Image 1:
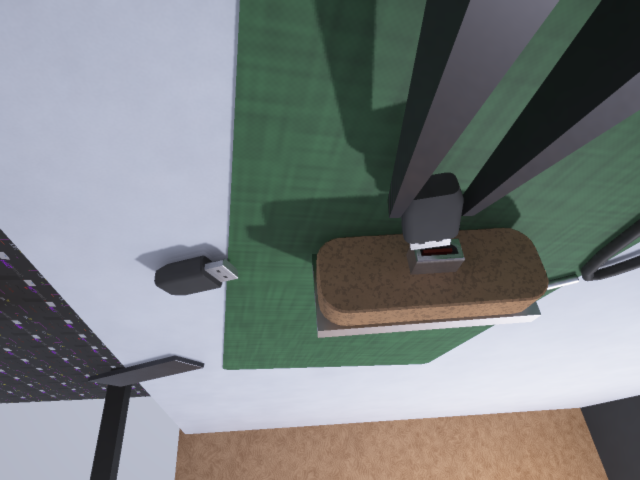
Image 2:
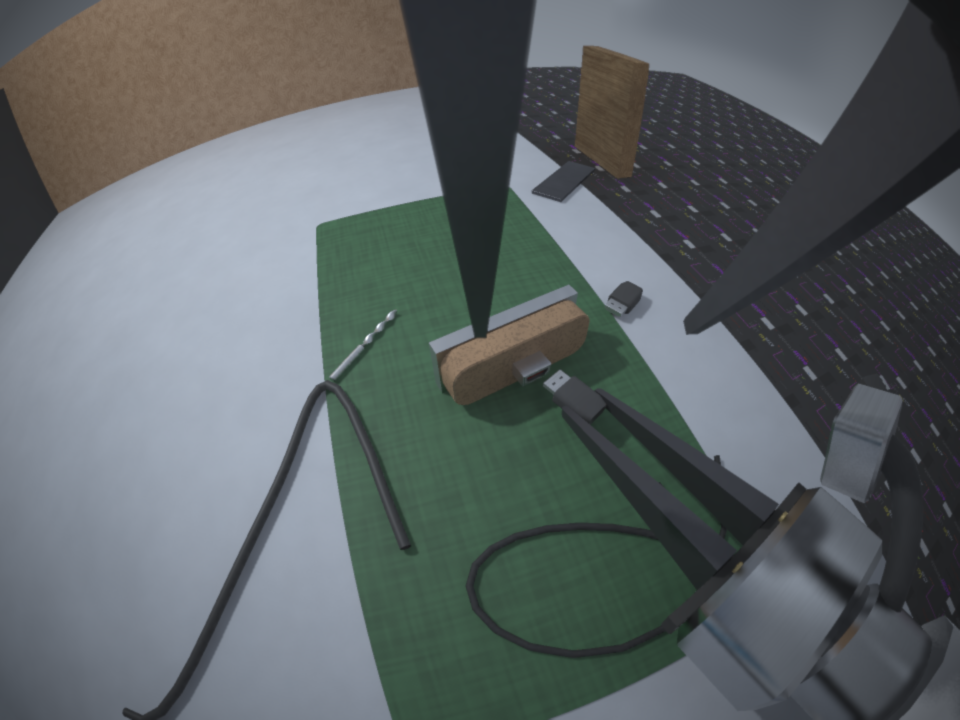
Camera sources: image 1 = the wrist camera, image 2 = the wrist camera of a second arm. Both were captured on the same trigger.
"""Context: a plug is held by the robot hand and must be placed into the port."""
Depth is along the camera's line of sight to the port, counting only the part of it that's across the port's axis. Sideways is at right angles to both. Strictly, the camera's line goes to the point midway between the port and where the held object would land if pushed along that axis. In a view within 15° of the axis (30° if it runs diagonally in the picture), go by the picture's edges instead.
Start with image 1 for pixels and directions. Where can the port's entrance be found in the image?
(438, 249)
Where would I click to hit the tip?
(429, 242)
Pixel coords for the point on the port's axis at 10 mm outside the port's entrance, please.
(446, 235)
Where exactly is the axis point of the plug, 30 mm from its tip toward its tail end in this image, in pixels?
(431, 193)
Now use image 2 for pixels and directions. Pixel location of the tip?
(551, 378)
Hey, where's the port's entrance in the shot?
(537, 375)
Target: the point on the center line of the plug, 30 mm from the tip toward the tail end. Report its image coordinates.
(592, 411)
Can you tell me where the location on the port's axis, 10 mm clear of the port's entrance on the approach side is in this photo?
(547, 387)
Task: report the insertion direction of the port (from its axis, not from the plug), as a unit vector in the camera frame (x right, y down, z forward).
[-0.49, -0.66, 0.57]
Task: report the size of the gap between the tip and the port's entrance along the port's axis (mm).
6.1 mm
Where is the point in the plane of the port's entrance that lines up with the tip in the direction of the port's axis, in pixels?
(544, 371)
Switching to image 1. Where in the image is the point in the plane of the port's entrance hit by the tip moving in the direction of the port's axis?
(424, 250)
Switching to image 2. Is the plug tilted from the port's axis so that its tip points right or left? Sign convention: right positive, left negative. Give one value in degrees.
-11
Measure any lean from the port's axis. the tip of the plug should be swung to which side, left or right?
right
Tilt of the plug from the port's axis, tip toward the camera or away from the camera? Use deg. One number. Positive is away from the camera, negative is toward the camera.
-7
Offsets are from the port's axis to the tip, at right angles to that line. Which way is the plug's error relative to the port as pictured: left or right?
Right
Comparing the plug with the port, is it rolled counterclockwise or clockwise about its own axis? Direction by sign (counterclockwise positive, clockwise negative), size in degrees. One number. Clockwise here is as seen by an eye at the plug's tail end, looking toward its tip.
-2
